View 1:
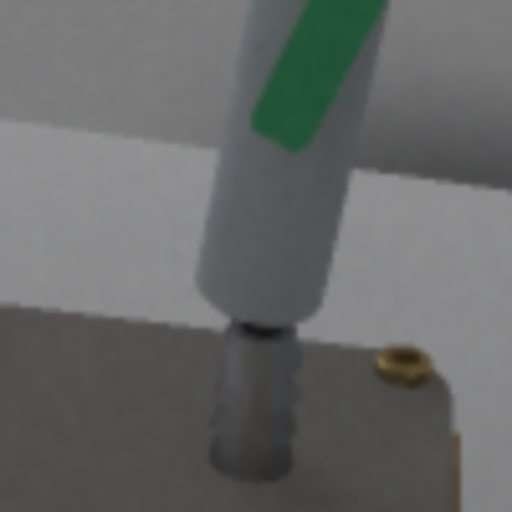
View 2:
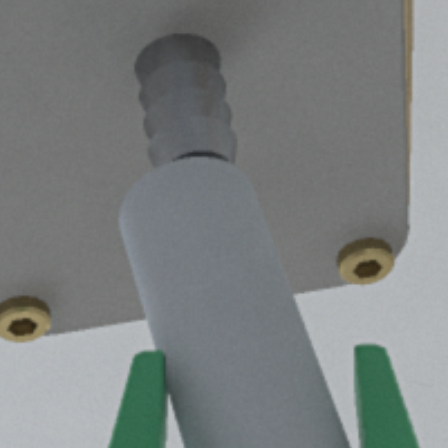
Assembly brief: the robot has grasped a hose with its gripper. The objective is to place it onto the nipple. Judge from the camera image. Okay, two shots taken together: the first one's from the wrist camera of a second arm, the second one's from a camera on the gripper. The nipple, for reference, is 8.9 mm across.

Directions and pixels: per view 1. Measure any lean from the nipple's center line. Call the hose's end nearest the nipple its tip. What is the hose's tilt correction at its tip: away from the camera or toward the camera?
The tip needs 6° toward the camera.
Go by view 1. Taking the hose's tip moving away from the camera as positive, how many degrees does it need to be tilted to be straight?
-6°
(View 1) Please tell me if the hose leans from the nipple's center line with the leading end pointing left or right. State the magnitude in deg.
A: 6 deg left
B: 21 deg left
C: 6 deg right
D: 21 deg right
A
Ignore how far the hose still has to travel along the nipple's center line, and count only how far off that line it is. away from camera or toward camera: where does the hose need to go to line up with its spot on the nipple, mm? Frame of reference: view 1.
toward camera, 1.6 mm
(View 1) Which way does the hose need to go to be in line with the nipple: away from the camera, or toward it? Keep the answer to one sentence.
It needs to go toward the camera.
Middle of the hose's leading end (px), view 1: [258, 289]
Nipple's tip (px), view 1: [262, 326]
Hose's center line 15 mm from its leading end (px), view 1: [284, 164]
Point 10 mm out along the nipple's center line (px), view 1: [270, 237]
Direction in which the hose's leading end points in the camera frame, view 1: [-0.16, 0.91, 0.38]
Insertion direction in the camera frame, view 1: [-0.07, 0.96, 0.27]
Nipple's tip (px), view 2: [197, 175]
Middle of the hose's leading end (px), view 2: [186, 208]
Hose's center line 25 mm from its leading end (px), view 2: [249, 396]
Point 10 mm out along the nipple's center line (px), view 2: [211, 253]
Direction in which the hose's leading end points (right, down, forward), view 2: [-0.24, -0.63, 0.74]
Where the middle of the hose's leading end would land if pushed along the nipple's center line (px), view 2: [182, 183]
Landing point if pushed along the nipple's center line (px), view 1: [256, 318]
